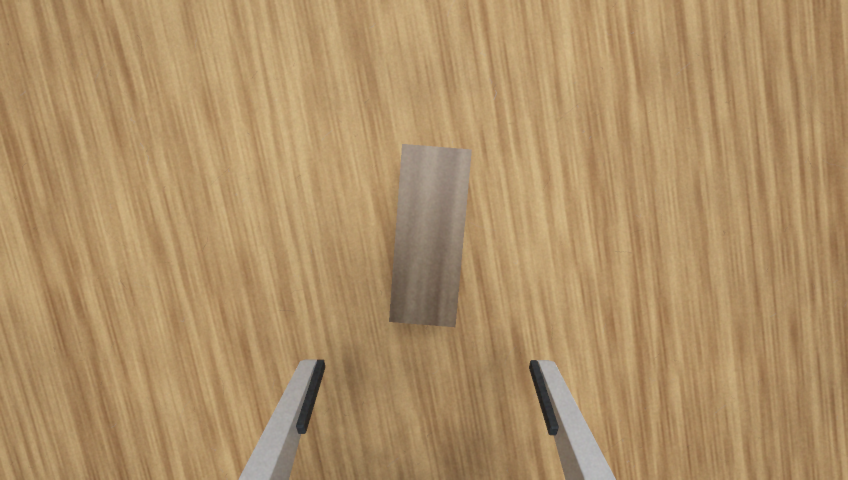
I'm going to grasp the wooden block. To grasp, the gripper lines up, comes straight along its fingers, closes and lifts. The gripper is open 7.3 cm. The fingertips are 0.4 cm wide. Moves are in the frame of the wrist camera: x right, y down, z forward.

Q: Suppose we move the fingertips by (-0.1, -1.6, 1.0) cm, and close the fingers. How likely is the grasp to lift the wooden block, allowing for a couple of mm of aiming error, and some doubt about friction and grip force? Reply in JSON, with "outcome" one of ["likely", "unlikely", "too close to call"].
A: {"outcome": "unlikely"}
